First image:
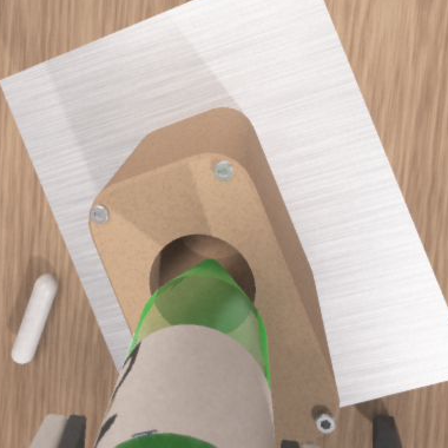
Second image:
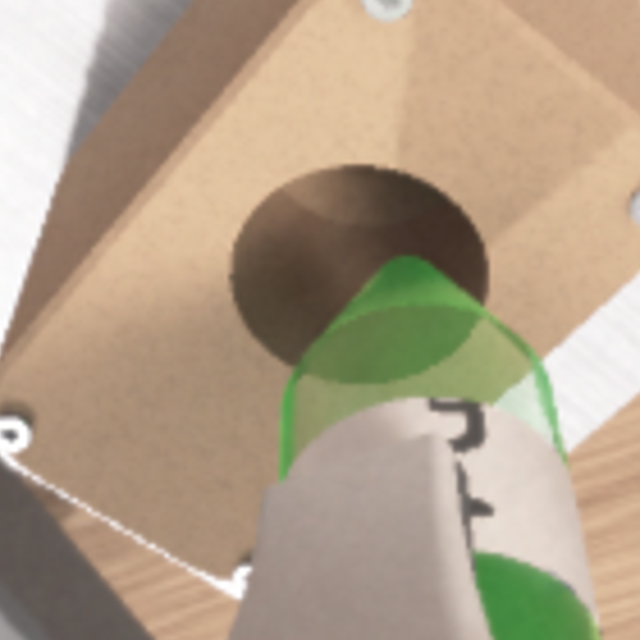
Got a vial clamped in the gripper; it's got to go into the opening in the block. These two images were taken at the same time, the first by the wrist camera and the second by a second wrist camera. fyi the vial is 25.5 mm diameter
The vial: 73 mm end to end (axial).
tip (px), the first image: (210, 271)
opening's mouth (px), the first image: (201, 286)
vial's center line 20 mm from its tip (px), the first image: (202, 329)
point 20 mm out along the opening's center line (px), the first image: (189, 352)
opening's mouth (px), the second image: (359, 280)
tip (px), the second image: (406, 282)
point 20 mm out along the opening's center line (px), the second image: (351, 397)
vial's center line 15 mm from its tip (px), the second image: (413, 368)
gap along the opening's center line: 0.3 mm
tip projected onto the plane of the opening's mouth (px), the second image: (406, 281)
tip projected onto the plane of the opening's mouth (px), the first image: (210, 270)
